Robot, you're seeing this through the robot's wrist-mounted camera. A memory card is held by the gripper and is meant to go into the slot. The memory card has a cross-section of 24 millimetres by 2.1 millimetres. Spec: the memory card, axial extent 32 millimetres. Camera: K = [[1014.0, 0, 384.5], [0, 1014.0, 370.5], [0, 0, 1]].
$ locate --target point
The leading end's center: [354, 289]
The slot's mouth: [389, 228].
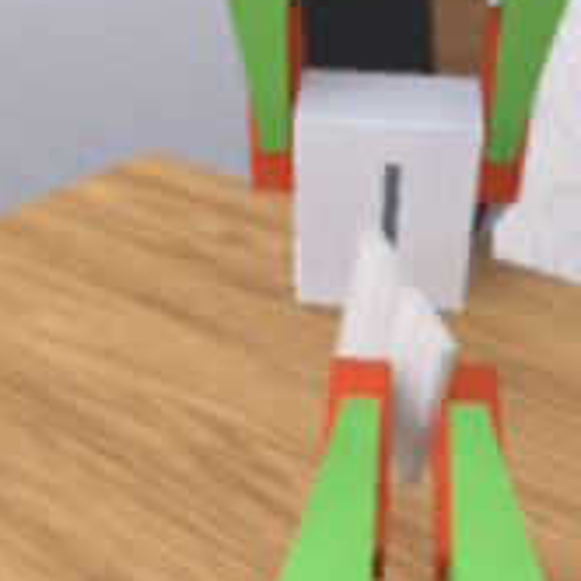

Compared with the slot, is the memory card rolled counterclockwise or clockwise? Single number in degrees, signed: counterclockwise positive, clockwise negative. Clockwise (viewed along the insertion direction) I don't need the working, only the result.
-9
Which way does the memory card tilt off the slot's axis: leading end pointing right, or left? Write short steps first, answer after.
Leading end at [354, 289]
30 mm back along its center line: [425, 411]
If it were straight, that would be at [342, 420]
The difference has a component of 81.8 px right
At about 7.5 px/mm, that's 81.8 / 7.5 = 10.9 mm
Its tail end leans asin(10.9 / 30) = 21° that way, so its leading end points left
=> left
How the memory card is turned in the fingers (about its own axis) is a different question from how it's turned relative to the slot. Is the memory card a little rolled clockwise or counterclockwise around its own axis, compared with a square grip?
clockwise
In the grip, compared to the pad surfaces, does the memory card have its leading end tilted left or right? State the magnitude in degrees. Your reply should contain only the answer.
left, 21°
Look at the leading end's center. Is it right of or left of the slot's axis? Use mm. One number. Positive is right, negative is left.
-5.0
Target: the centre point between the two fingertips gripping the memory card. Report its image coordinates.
[413, 377]
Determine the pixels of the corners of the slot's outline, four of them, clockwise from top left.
[384, 163], [401, 164], [393, 288], [378, 287]
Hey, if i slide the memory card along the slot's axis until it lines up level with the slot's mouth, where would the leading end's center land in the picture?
[359, 226]
